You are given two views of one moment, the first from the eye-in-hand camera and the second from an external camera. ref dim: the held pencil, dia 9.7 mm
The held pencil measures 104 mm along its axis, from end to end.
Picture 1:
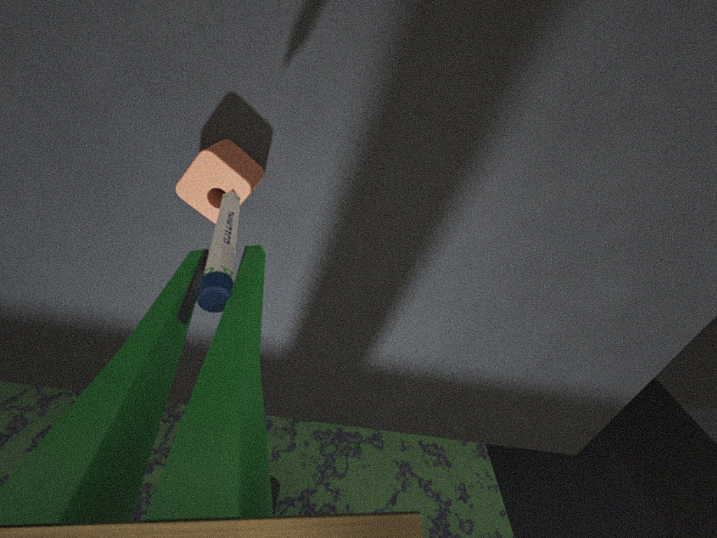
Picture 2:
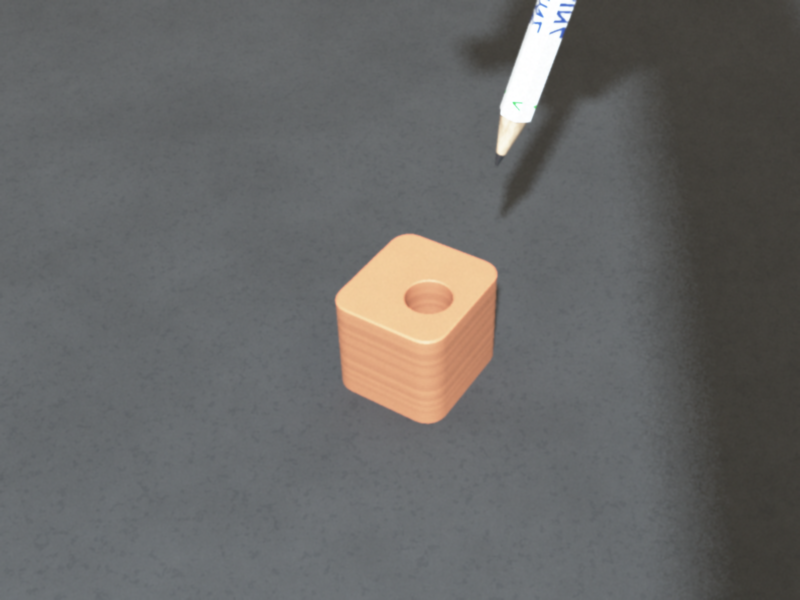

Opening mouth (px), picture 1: [218, 198]
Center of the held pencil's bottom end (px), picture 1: [233, 189]
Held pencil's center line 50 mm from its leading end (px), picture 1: [227, 226]
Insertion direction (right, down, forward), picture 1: [0.01, -0.53, 0.85]
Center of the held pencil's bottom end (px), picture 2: [496, 164]
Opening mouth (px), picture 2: [428, 296]
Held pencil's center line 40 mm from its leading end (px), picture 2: [542, 38]
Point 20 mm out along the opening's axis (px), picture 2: [428, 243]
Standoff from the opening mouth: 0.0314 m
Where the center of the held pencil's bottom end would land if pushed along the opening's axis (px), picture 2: [492, 249]
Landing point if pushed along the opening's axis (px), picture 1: [250, 173]

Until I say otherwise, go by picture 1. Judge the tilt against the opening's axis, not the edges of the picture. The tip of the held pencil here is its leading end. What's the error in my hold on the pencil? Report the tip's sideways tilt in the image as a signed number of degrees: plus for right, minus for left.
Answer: -16°

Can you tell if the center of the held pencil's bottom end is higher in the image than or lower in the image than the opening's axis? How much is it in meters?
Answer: Higher, 0.0166 m

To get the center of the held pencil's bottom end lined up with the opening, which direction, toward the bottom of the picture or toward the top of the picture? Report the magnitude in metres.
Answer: Down, 0.0166 m

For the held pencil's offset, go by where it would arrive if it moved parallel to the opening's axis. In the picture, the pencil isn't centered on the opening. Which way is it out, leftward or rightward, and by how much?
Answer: Rightward, 24.3 mm

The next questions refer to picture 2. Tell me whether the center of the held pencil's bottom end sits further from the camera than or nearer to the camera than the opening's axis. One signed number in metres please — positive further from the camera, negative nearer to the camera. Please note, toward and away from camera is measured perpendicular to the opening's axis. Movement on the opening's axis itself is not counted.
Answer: 0.0226
